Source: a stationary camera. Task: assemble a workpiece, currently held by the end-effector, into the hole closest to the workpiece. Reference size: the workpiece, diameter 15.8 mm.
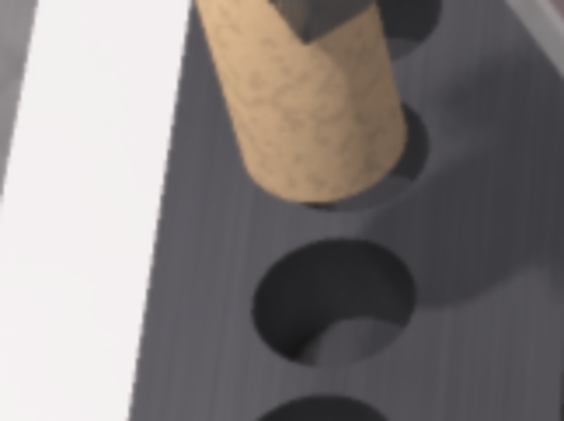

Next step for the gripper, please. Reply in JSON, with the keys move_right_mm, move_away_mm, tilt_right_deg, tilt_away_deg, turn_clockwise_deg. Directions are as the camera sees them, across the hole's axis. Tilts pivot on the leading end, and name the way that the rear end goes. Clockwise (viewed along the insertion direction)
{"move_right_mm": -2.9, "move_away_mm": -1.1, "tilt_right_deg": 1, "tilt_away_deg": -2, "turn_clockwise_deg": 0}
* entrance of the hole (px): [334, 301]
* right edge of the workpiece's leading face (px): [400, 126]
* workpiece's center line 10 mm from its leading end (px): [306, 72]
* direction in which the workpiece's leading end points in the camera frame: [0.06, 0.61, 0.79]
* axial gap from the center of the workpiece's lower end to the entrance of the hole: 22.3 mm
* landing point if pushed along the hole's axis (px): [359, 286]
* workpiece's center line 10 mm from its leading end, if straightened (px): [308, 75]
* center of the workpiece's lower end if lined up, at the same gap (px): [298, 159]
